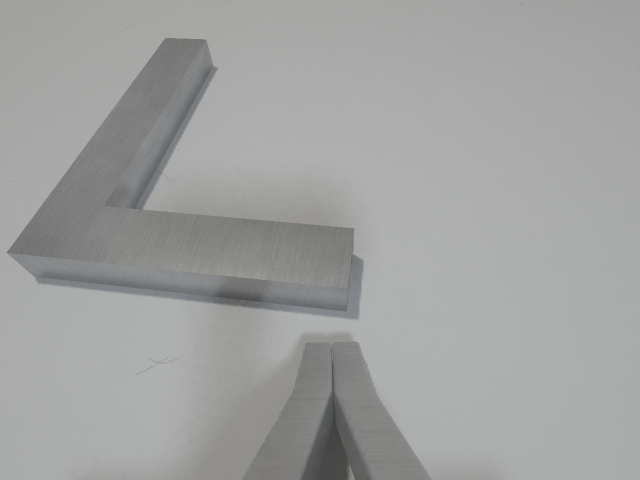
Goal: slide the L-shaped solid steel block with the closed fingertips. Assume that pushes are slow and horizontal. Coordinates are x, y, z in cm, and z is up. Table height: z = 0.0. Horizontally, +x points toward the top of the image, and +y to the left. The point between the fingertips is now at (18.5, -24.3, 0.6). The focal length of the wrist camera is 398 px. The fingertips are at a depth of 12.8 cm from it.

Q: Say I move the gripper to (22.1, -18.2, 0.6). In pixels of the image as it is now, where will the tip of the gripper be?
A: (169, 267)

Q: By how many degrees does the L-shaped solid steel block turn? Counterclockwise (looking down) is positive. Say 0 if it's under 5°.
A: 0
